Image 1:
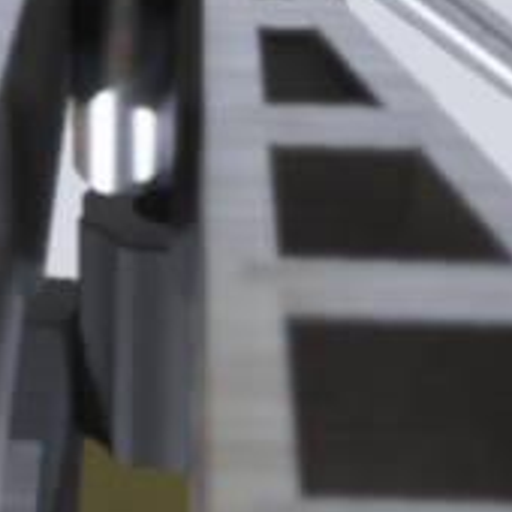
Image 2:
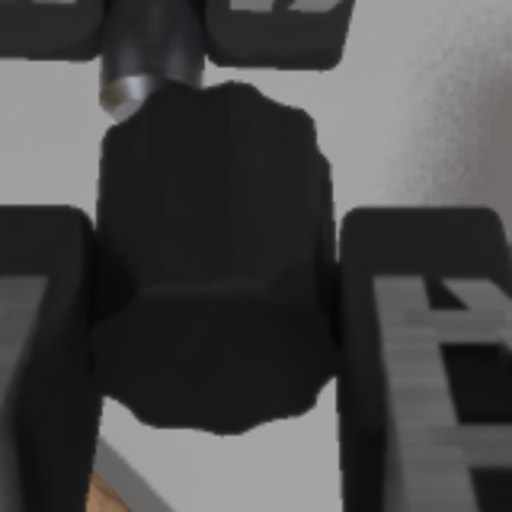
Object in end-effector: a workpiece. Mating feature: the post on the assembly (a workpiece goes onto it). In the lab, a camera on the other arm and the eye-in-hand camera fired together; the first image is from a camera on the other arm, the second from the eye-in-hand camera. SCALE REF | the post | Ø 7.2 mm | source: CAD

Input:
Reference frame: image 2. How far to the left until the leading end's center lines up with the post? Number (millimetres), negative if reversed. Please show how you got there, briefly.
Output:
Leading end at [214, 163], post at [150, 115]
Gap along the axis ≈ 3.4 mm
Pushed straight on, it lands at [215, 119]
Its miss has a component of 65.3 px to the right
Scale that way ≈ 14.64 px/mm
Offset = 65.3 / 14.64 = 4.5 mm
=> 4.5
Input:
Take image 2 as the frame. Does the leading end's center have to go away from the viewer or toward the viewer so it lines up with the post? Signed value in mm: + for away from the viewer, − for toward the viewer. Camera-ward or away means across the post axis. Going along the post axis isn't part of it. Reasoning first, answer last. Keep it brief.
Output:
Image 2: leading end at [214, 163], post at [150, 115]
Image 1: leading end at [183, 204], post at [122, 169]
Let g be the gap along the axis, d the offset away from image 2's camera, and s the offset to the right in image 2
s ≈ 4.5 mm
In image 2 it looks 3.0 mm out along the axis: 0.88 g + 0.48 d - 0.01 s = 3.0
In image 1 it looks 2.5 mm out along the axis: 0.75 g - 0.66 d + 0.03 s = 2.5
Solving: g = 3.3 mm, d = 0.2 mm
=> -0.2
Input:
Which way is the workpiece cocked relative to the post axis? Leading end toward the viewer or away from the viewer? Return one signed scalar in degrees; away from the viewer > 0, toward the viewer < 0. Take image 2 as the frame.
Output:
18
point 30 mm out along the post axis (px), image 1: [119, 446]
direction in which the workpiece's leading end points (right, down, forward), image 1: [0.02, -0.98, -0.20]
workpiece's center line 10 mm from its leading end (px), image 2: [214, 275]
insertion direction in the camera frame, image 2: [0.00, -0.91, 0.41]
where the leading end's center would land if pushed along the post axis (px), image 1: [184, 169]
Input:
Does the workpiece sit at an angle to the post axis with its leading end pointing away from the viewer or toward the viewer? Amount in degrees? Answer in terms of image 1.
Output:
away, 18°
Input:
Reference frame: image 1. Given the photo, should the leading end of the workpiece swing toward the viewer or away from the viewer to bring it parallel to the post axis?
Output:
toward
